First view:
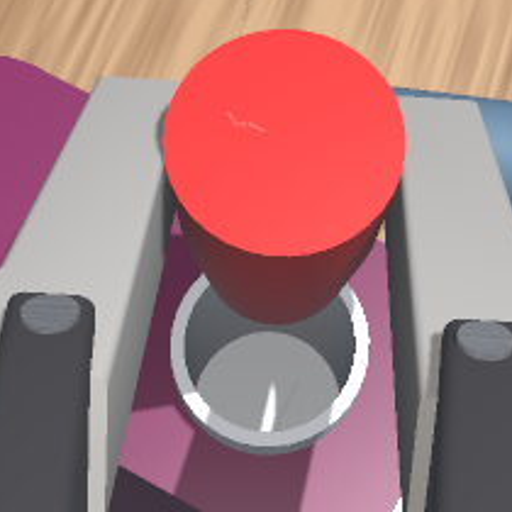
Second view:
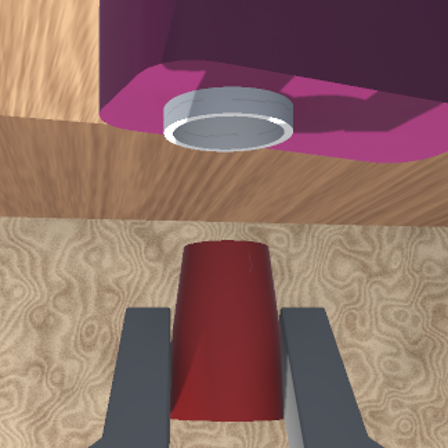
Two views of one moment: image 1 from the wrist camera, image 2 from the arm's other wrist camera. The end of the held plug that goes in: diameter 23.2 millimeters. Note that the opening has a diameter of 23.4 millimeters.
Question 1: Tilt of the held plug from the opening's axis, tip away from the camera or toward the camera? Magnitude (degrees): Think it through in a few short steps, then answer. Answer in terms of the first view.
Tip at [277, 250]
30 mm back along its center line: [283, 161]
If it were straight, that would be at [283, 156]
The difference has a component of 5.0 px toward the camera
At about 8.9 px/mm, that's 5.0 / 8.9 = 0.6 mm
Its rear end leans asin(0.6 / 30) = 1° that way, so its tip points away from the camera
Final answer: away, 1 degree
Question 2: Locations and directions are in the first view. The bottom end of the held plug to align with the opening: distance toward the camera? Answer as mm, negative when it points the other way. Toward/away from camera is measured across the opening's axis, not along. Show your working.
The first view: tip at [277, 250], opening at [270, 342]
The second view: tip at [226, 247], opening at [228, 134]
Let g be the gap along the axis, d the offset away from the first view's camera, and s the offset to the right in the first view
s ≈ 0.3 mm
In the first view it looks 10.9 mm out along the axis: 0.26 g + 0.96 d = 10.9
In the second view it looks 23.7 mm out along the axis: 0.96 g + 0.29 d - 0.01 s = 23.7
Solving: g = 23.2 mm, d = 5.1 mm
Final answer: 5.1
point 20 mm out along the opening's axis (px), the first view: [272, 298]
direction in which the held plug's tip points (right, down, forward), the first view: [-0.07, 0.52, 0.85]
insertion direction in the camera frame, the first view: [-0.06, 0.53, 0.84]
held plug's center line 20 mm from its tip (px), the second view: [226, 340]
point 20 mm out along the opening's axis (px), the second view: [228, 228]
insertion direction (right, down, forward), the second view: [0.00, -1.00, 0.04]
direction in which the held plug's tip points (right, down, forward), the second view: [0.00, -1.00, 0.06]
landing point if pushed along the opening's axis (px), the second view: [225, 140]
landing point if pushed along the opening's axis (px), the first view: [274, 306]
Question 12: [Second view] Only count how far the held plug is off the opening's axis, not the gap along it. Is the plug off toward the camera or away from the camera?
away from the camera
